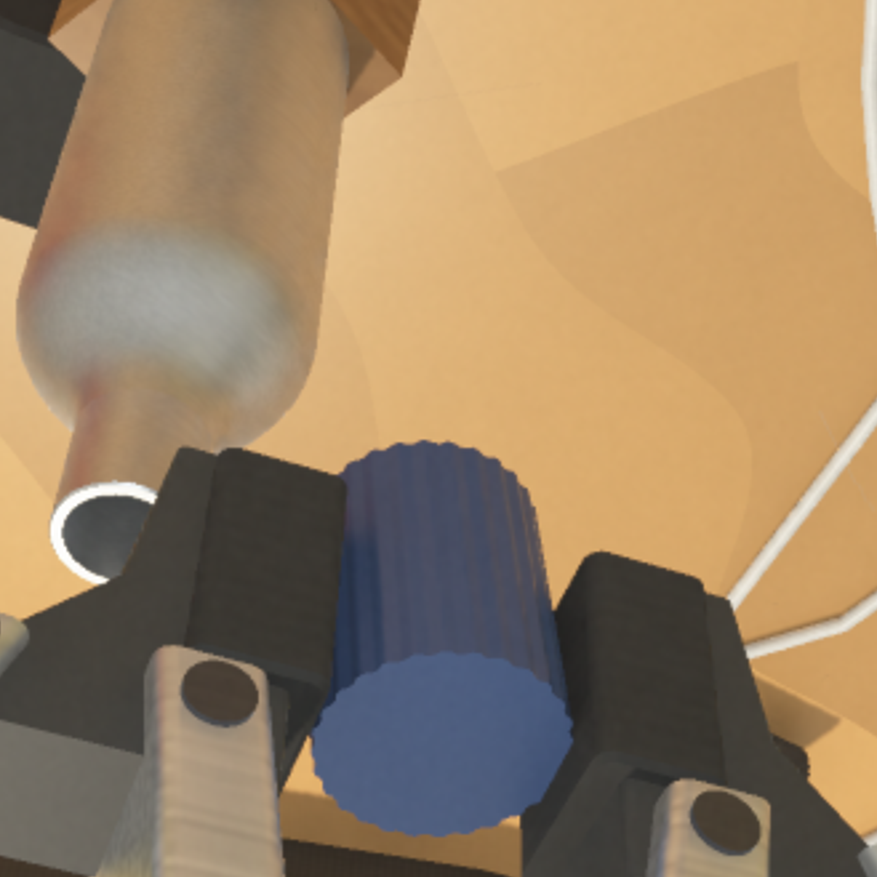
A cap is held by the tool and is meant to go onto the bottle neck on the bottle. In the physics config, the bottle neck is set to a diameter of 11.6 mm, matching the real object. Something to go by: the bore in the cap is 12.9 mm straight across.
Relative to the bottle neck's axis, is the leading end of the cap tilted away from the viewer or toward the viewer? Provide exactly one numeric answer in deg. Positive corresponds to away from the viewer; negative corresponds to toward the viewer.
+3
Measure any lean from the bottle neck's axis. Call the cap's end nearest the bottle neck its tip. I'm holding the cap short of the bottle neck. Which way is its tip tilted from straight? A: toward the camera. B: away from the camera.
B
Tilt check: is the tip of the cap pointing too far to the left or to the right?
left
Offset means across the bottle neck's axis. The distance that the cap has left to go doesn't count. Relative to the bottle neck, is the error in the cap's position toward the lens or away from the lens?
Toward the lens
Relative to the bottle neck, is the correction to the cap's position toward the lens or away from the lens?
Away from the lens
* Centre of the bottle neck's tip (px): [121, 538]
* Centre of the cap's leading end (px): [421, 532]
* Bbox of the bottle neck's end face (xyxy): [48, 483, 194, 591]
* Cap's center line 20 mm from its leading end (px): [440, 729]
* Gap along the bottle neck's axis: 8 mm
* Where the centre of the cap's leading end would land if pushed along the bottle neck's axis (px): [424, 462]
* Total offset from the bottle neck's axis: 25 mm
